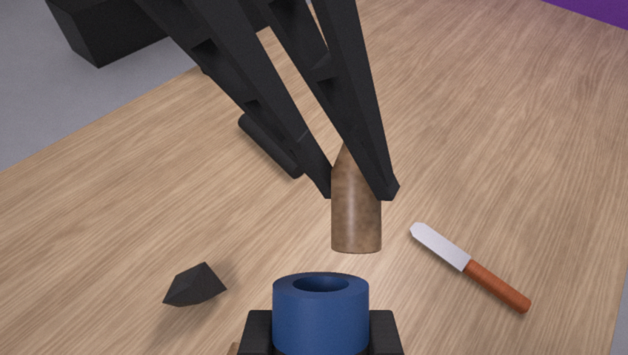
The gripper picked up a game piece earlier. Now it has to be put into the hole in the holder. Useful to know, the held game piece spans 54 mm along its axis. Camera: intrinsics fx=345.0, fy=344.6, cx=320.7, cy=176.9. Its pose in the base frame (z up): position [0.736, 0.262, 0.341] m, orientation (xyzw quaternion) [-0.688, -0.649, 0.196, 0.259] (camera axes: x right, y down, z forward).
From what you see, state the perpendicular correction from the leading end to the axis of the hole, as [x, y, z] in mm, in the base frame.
[5.7, -13.6, 8.4]

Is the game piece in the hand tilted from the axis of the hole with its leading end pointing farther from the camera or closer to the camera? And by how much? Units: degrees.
0.0 degrees

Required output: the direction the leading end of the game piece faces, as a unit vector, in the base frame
[0.81, -0.03, -0.59]

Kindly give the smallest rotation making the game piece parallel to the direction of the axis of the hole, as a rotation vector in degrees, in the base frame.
[0, 0, 0]

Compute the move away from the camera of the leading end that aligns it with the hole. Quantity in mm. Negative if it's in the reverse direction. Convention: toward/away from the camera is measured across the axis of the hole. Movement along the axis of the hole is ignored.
-12

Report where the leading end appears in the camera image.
[356, 249]

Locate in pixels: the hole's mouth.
[320, 283]

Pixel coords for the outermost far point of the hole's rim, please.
[322, 276]

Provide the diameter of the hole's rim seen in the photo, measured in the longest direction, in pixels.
57

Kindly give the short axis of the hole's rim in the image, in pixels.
16

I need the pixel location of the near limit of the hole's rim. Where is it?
[319, 292]

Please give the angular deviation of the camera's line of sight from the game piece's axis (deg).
79.7

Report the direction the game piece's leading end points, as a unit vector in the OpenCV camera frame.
[0.00, 1.00, -0.02]

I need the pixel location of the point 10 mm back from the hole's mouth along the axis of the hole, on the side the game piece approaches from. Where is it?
[320, 252]

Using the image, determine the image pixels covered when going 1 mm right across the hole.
3.1

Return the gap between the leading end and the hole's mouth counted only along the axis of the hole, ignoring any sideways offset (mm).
9

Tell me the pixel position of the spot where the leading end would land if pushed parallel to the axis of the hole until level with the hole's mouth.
[356, 274]

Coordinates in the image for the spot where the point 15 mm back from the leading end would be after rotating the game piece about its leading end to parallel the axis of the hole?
[356, 207]

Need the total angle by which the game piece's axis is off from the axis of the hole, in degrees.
0.0
